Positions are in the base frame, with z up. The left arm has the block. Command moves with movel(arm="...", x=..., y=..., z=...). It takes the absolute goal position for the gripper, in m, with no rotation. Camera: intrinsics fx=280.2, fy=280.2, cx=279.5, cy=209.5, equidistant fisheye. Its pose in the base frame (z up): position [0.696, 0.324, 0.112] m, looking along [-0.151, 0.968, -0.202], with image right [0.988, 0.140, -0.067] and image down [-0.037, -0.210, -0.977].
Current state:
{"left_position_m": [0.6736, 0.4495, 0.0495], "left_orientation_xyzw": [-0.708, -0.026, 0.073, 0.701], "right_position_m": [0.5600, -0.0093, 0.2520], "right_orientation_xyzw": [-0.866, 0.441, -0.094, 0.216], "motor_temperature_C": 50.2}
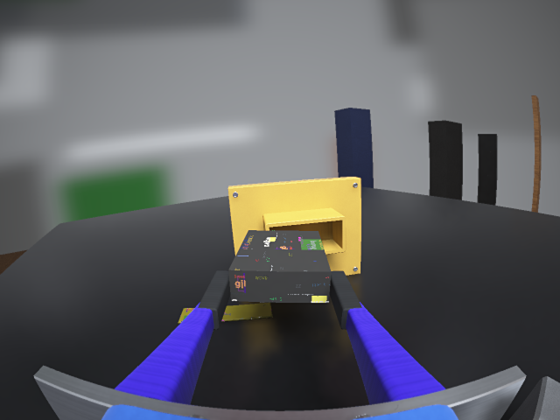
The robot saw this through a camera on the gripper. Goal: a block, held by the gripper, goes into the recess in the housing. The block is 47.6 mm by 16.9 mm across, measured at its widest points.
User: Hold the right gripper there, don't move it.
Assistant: movel(arm="right", x=0.5600, y=-0.0093, z=0.2520)
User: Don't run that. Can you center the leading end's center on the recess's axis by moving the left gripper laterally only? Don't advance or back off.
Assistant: movel(arm="left", x=0.6911, y=0.4541, z=0.0485)
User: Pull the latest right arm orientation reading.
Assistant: [-0.866, 0.441, -0.094, 0.216]
